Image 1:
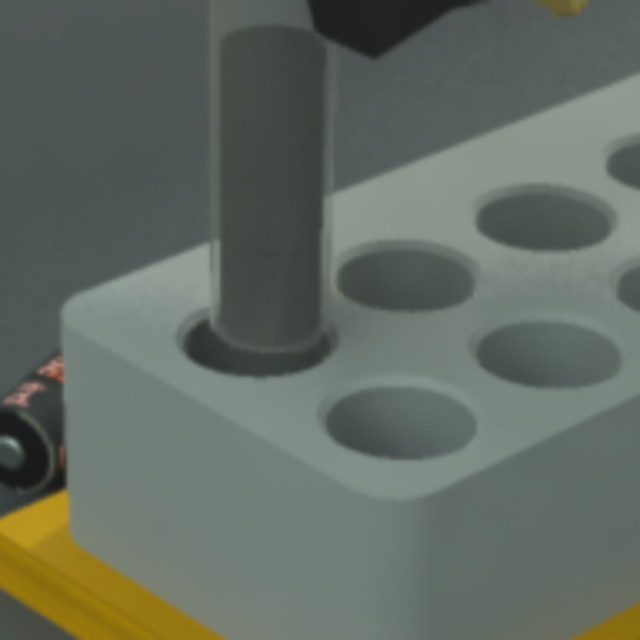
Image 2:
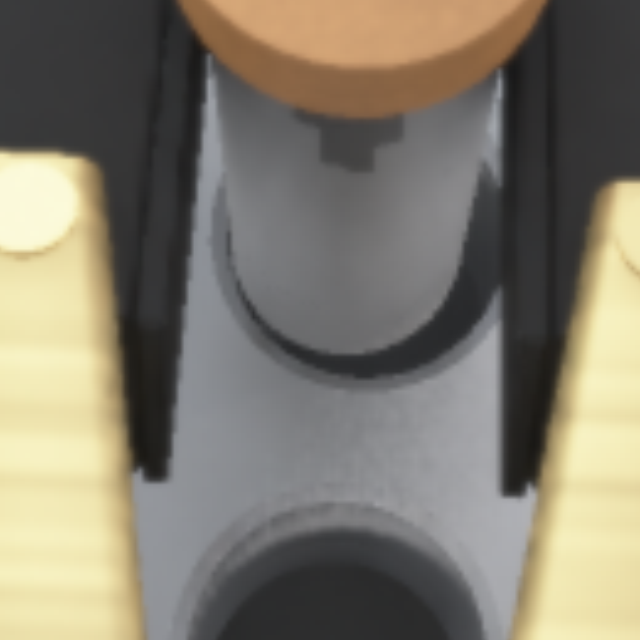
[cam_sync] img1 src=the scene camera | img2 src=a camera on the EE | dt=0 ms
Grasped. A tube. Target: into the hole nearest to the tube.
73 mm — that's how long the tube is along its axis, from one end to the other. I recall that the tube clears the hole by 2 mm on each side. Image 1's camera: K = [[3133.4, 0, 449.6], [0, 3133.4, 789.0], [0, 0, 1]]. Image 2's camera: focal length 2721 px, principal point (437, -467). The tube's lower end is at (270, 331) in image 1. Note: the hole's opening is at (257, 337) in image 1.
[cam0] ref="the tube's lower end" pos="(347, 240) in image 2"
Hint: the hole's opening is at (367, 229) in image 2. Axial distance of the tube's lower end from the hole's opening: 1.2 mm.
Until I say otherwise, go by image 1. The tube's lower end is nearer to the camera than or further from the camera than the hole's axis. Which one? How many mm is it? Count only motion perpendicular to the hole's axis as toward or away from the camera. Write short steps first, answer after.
Image 1: leading end at (270, 331), hole at (257, 337)
Image 2: leading end at (347, 240), hole at (367, 229)
Let g be the gap along the axis, d the offset away from image 1's camera, and s the offset to the right in image 1
s ≈ 1.7 mm
In image 1 it looks 0.9 mm out along the axis: 0.88 g + 0.48 d = 0.9
In image 2 it looks -0.8 mm out along the axis: 0.23 g - 0.65 d - 0.72 s = -0.8
Solving: g = 1.2 mm, d = -0.2 mm
Final answer: nearer, 0.2 mm
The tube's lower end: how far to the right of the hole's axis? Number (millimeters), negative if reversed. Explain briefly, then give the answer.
Leading end at (270, 331), hole at (257, 337)
Gap along the axis ≈ 1.2 mm
Pushed straight in, it lands at (270, 338)
Its miss has a component of 13.0 px to the right
Scale that way ≈ 7.46 px/mm
Offset = 13.0 / 7.46 = 1.7 mm
Final answer: 1.7
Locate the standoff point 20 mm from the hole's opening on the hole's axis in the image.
(258, 201)
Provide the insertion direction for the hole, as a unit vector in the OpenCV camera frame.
[-0.04, 0.80, 0.60]
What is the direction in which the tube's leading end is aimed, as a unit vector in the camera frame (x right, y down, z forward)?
[-0.04, 0.80, 0.60]
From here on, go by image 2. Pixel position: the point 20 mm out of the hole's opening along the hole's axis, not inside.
(373, 154)
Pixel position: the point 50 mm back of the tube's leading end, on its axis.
(358, 18)
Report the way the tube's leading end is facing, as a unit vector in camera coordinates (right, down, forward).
[-0.04, 0.46, 0.88]
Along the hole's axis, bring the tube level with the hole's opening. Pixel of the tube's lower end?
(346, 244)
